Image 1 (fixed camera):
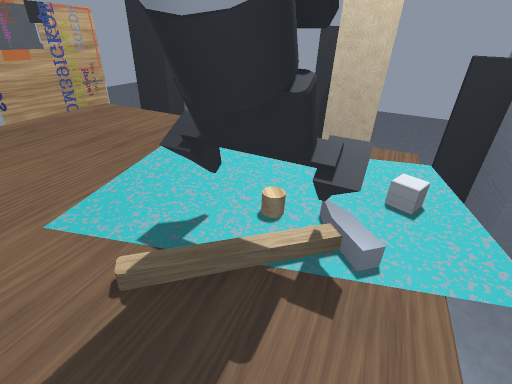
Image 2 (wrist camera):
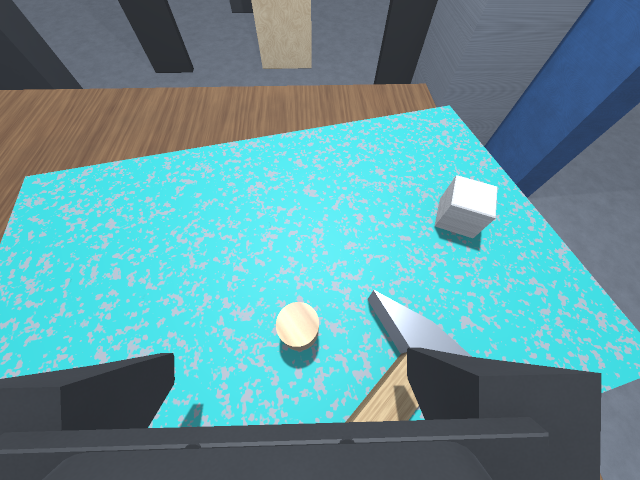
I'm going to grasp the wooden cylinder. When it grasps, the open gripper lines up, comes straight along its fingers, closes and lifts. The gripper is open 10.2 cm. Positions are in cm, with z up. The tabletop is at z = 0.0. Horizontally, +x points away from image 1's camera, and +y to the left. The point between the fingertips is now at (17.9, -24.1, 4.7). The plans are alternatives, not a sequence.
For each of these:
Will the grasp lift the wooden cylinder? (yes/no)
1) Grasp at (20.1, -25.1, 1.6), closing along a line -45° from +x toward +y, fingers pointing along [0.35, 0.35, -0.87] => yes
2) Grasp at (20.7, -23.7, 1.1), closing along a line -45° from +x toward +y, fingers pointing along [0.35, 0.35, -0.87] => yes
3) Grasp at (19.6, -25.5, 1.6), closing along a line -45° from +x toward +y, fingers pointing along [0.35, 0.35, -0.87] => yes
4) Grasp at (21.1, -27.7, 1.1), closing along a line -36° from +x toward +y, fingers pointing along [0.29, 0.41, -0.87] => no
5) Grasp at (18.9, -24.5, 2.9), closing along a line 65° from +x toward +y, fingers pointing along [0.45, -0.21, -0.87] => no
